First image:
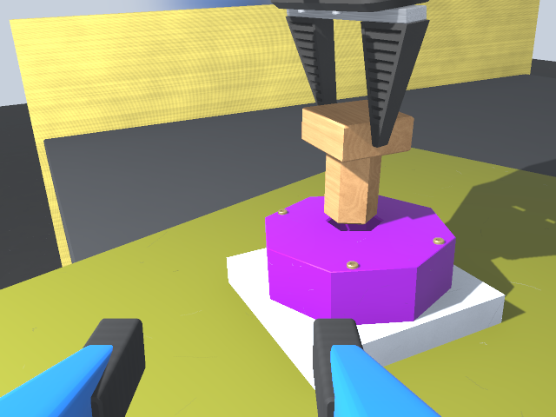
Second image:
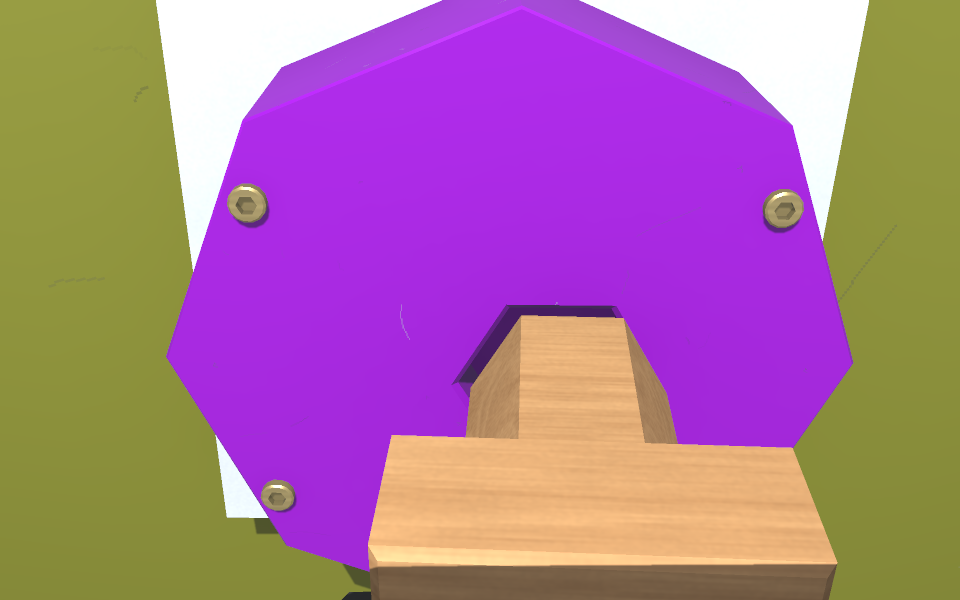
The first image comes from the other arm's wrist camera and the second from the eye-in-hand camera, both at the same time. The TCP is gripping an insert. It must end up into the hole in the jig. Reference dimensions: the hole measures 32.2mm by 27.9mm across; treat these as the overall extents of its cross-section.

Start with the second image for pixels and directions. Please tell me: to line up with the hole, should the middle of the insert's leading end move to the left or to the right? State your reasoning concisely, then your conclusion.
Tip at [568, 386], hole at [556, 386]
Gap along the axis ≈ 3.4 mm
Pushed straight in, it lands at [566, 375]
Its miss has a component of 11.3 px to the right
Scale that way ≈ 6.15 px/mm
Offset = 11.3 / 6.15 = 1.8 mm
Answer: Left
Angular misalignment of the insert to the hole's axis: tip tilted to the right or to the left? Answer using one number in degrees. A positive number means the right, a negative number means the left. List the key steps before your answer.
Tip at [568, 386]
30 mm back along its center line: [575, 511]
If it were straight, that would be at [587, 508]
The difference has a component of 12.9 px to the left
At about 7.61 px/mm, that's 12.9 / 7.61 = 1.7 mm
Its tail end leans asin(1.7 / 30) = 3° that way, so its tip points to the right
Answer: 3
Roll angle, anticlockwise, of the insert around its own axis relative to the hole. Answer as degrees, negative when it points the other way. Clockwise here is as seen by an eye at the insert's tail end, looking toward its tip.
1
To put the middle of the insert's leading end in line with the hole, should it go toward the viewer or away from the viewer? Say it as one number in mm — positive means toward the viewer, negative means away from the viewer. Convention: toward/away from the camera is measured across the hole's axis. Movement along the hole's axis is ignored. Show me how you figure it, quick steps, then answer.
The second image: tip at [568, 386], hole at [556, 386]
The first image: tip at [350, 214], hole at [354, 220]
Let g be the gap along the axis, d the offset away from the second image's camera, and s the offset to the right in the second image
s ≈ 1.8 mm
In the second image it looks 0.3 mm out along the axis: 0.54 g + 0.84 d - 0.01 s = 0.3
In the first image it looks 3.1 mm out along the axis: 0.92 g + 0.28 d + 0.29 s = 3.1
Solving: g = 3.3 mm, d = -1.8 mm
Answer: -1.8
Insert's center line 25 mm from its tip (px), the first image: [352, 175]
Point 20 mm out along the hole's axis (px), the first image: [355, 188]
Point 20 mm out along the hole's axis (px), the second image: [567, 460]
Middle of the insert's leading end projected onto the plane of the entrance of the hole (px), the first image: [350, 220]
